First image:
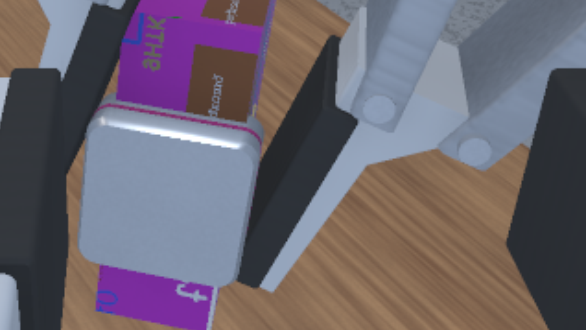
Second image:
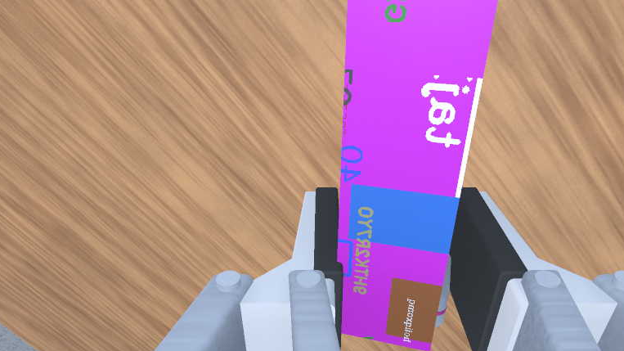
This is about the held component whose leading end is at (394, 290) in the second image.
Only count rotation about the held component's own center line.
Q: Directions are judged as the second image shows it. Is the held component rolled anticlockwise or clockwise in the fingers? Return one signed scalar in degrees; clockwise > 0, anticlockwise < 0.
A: 16
